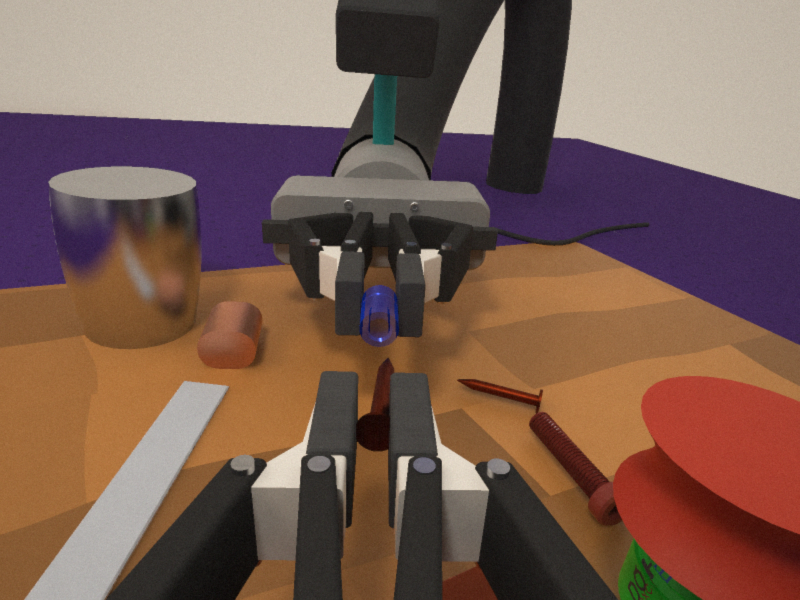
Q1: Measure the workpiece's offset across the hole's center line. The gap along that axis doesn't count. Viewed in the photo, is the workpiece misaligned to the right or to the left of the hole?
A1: Right
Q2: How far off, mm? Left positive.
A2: -3 mm
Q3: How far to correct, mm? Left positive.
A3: 3 mm
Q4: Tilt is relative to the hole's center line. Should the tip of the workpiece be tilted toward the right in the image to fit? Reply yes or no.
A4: no
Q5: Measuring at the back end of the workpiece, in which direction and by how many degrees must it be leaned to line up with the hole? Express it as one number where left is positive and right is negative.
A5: -5°
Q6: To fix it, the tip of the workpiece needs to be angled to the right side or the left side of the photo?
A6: It needs to be angled to the left side.
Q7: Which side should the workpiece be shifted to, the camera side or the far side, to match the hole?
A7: The camera side, 2 mm.
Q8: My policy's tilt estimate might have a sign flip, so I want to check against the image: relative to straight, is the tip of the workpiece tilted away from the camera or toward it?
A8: The tip is tilted away from the camera.
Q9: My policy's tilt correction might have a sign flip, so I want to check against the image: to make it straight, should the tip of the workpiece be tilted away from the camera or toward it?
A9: The tip should be tilted toward the camera.
